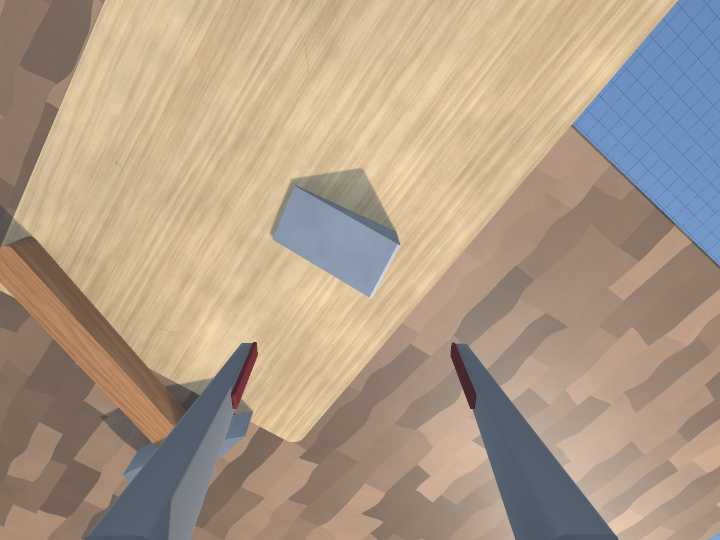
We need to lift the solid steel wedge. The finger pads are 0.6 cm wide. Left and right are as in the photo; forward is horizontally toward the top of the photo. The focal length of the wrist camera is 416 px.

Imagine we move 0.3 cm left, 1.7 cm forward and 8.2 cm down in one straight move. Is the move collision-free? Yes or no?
Yes

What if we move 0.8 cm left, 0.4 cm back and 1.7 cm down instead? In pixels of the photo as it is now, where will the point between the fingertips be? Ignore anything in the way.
(337, 336)

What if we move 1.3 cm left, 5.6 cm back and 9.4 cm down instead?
(335, 342)

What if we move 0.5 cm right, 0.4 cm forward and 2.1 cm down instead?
(365, 316)

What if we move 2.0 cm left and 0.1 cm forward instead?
(306, 346)
